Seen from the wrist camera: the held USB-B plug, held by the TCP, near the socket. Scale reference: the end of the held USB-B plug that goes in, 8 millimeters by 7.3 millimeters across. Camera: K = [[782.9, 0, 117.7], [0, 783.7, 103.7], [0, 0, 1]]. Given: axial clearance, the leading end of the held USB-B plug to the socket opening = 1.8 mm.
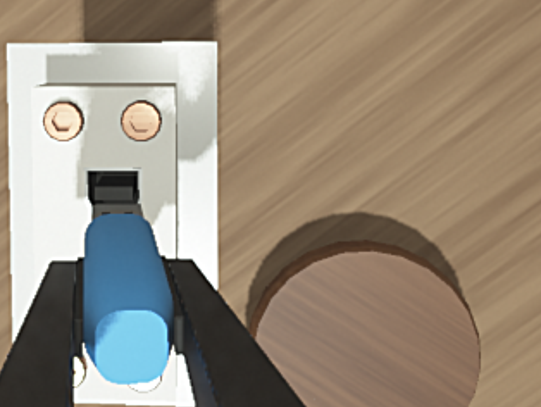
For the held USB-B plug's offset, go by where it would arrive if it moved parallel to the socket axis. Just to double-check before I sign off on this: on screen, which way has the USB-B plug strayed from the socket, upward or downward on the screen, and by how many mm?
Downward, 4.8 mm
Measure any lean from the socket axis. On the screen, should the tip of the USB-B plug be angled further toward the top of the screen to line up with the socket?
No
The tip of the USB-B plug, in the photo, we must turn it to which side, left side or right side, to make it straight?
right
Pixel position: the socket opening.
(113, 194)
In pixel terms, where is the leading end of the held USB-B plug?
(116, 225)
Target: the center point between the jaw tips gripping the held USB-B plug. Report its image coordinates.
(121, 271)
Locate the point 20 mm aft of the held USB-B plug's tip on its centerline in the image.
(121, 268)
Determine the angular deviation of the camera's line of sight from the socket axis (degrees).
12
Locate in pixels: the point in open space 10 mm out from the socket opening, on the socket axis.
(106, 207)
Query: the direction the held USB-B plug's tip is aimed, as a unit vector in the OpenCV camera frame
[-0.04, -0.14, 0.99]
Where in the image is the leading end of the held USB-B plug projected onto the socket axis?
(112, 196)
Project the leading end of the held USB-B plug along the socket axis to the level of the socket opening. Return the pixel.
(117, 223)
